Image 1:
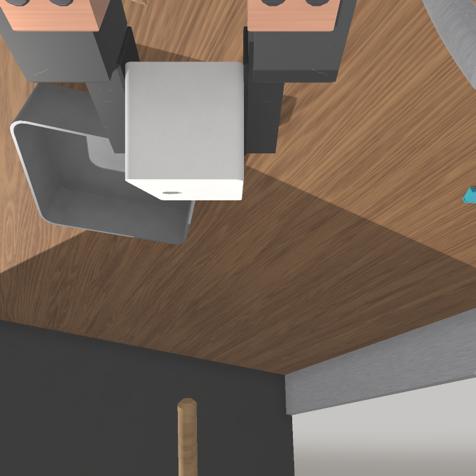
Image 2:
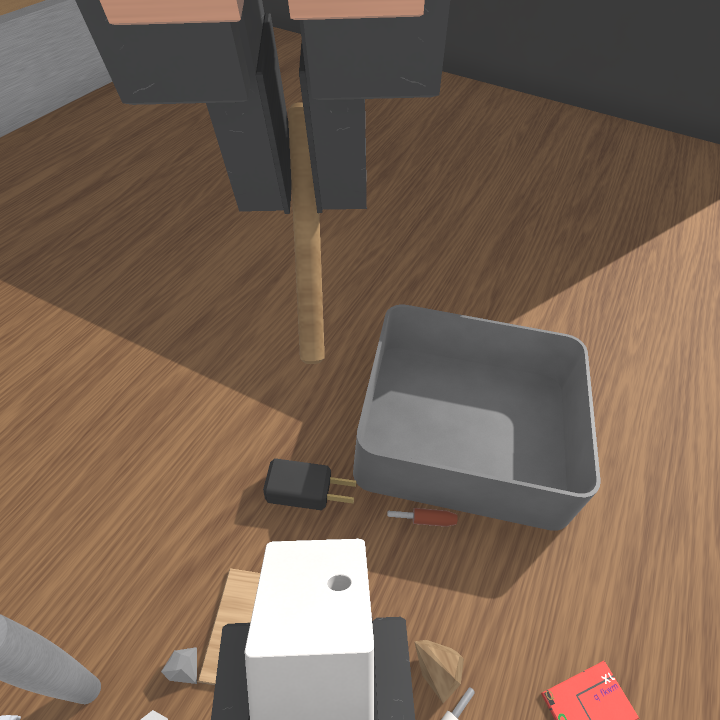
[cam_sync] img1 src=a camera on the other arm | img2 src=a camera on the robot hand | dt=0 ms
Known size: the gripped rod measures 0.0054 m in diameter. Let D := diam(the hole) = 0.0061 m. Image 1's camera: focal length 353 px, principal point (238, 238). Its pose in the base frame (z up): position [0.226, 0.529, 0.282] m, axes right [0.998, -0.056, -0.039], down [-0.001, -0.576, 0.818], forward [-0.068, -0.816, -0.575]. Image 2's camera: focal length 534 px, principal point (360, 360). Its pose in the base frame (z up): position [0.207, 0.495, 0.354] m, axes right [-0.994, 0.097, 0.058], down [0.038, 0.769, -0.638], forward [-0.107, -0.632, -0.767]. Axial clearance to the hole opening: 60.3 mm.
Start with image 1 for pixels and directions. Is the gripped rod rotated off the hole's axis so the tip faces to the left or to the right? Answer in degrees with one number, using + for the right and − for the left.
-1
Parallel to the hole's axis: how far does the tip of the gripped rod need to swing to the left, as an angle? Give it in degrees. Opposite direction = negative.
-1
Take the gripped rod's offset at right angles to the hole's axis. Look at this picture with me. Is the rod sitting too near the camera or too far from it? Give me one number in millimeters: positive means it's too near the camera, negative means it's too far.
+4.5 mm
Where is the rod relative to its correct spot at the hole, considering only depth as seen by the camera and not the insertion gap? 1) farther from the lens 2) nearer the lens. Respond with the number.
2
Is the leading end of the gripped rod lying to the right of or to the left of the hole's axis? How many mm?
4.1 mm right
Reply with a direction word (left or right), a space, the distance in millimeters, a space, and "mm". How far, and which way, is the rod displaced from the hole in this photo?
right 4.1 mm
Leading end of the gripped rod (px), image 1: (187, 400)
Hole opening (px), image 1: (173, 193)
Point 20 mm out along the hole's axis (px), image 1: (173, 259)
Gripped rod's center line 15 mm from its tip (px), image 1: (187, 452)
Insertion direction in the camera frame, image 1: [0.00, -1.00, 0.01]
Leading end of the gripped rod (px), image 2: (312, 362)
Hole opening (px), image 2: (338, 582)
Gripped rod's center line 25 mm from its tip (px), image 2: (307, 246)
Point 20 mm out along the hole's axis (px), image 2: (337, 513)
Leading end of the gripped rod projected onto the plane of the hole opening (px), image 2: (320, 593)
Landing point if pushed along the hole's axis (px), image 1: (187, 191)
